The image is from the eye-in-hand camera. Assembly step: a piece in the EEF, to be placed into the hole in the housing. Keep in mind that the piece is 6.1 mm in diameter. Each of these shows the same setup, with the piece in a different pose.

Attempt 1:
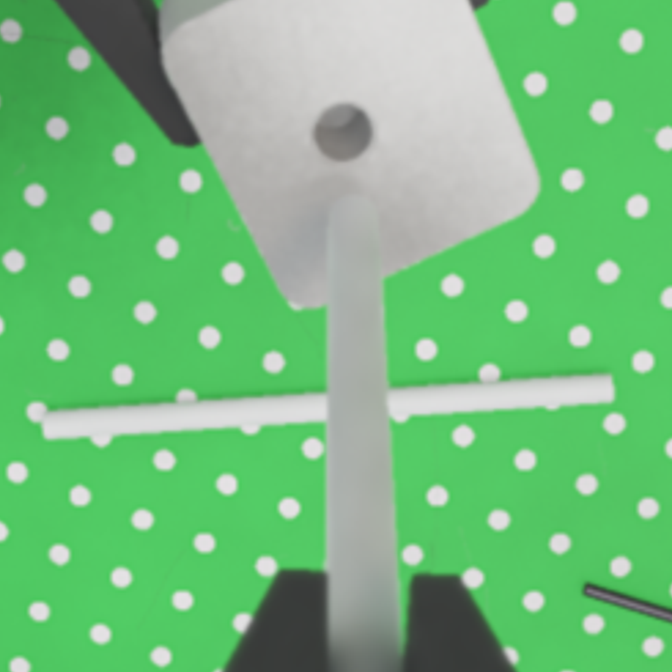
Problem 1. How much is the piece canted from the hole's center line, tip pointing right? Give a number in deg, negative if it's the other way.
5

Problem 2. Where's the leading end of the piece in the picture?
(353, 219)

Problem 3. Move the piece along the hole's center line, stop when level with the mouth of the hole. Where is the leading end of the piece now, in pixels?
(344, 189)

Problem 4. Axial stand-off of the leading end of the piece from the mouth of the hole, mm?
10 mm

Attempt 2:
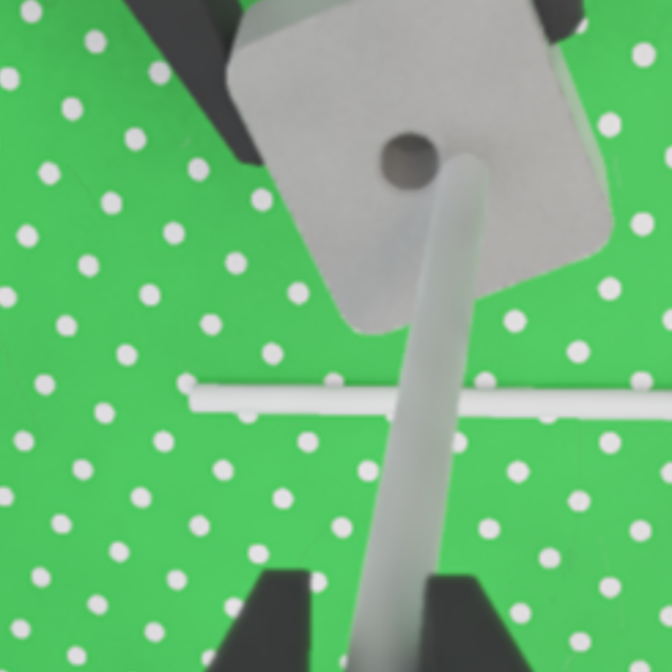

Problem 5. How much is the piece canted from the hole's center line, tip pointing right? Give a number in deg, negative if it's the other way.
4

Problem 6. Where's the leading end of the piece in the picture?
(465, 178)

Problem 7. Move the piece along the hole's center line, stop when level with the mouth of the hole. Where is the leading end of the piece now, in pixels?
(465, 169)

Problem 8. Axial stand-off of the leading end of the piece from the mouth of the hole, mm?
2 mm

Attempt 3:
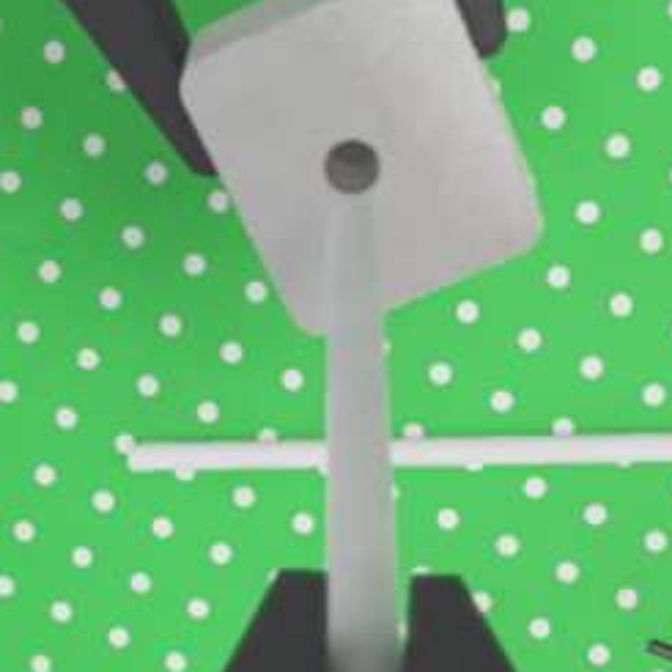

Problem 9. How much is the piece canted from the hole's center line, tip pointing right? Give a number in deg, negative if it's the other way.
0

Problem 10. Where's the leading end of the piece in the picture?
(353, 219)

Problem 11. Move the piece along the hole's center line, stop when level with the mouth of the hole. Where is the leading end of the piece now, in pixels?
(352, 169)

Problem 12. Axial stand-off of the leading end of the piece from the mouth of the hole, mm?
18 mm

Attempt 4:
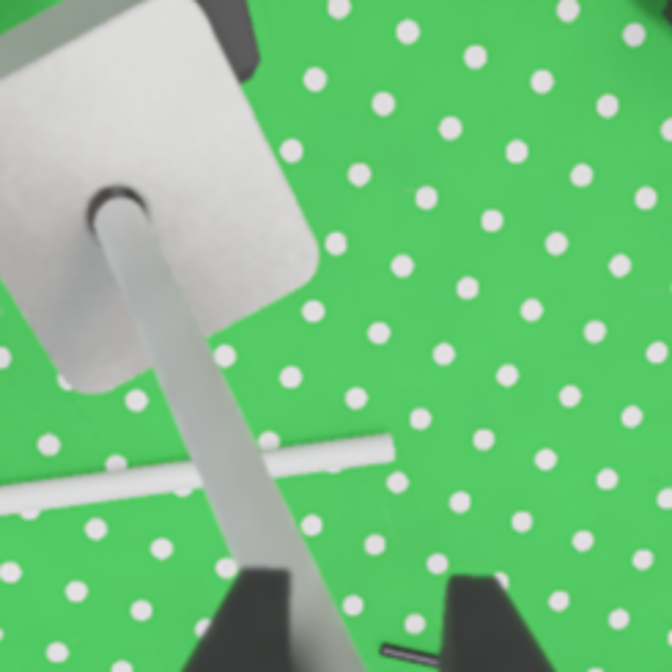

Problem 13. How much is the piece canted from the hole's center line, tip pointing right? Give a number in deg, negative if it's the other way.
0

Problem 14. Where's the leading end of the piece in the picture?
(120, 223)

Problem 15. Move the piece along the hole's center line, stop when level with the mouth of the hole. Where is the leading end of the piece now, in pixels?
(117, 216)

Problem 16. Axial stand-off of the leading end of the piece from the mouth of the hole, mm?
2 mm

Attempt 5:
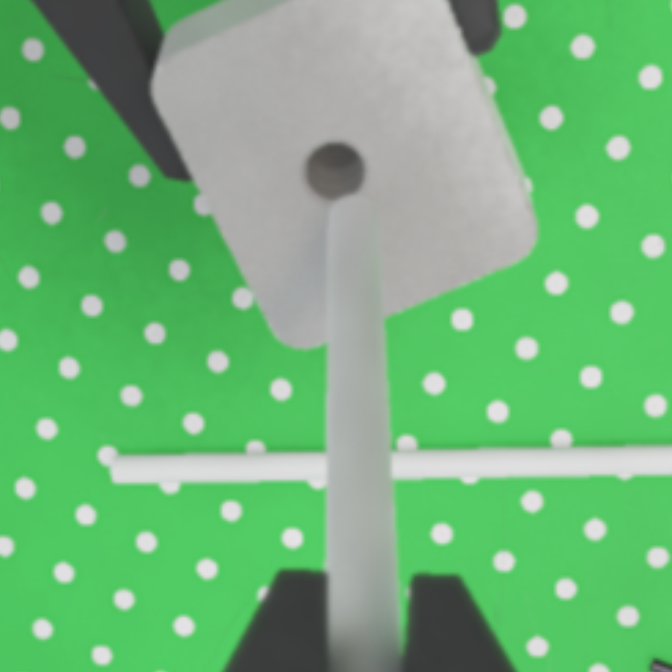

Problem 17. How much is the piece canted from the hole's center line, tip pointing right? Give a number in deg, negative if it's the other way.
0

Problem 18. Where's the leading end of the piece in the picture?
(353, 219)

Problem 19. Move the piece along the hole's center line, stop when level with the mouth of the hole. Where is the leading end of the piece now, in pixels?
(353, 210)

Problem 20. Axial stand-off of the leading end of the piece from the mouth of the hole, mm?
3 mm
